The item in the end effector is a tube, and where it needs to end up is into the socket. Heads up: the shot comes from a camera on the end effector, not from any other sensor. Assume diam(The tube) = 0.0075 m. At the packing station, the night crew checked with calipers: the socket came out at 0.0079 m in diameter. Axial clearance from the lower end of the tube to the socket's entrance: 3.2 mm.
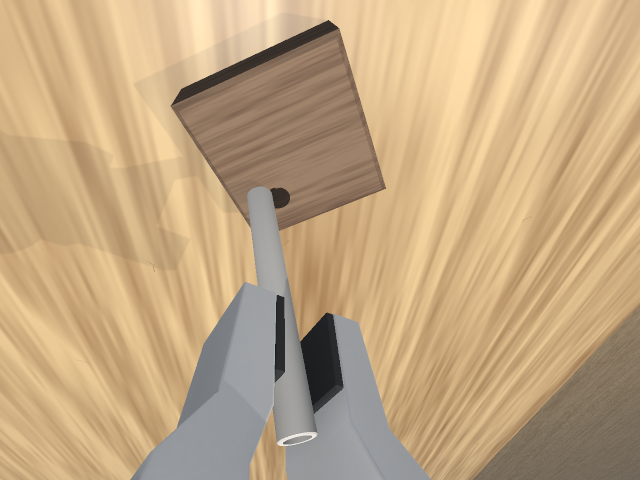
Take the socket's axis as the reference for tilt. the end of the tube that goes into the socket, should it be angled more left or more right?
right
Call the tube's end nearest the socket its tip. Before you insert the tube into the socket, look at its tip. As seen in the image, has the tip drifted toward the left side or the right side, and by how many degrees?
The left side, 5 degrees
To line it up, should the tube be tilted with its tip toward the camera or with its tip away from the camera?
Tilt it 11° with its tip away from the camera.
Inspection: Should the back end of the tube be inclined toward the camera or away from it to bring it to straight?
The back end should be inclined 11° toward the camera.
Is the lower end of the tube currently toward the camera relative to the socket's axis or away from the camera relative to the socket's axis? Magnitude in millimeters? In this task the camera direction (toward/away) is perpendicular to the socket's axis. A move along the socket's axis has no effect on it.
toward, 3 mm
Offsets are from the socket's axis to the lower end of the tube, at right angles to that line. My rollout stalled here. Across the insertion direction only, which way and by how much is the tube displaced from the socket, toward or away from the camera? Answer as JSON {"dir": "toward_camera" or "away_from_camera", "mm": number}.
{"dir": "toward_camera", "mm": 3}
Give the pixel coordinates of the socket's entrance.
(277, 198)
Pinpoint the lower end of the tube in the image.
(259, 196)
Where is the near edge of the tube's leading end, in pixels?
(259, 186)
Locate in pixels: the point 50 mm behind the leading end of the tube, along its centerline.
(284, 352)
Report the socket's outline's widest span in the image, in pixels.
25 px
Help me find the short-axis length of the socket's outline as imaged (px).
21 px
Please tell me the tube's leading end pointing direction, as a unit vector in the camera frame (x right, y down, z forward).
[-0.21, -0.75, 0.63]
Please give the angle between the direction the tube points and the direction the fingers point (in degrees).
14 degrees
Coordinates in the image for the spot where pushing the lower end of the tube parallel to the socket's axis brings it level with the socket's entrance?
(259, 190)
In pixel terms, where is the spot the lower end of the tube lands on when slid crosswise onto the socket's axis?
(278, 203)
